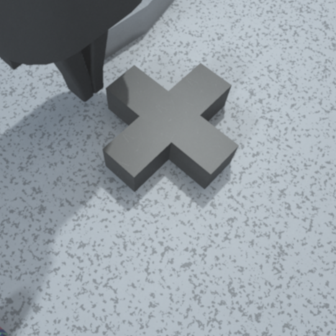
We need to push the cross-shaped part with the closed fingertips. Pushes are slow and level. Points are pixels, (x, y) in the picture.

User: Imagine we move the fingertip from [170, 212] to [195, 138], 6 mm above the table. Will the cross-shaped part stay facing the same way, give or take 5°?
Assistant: No
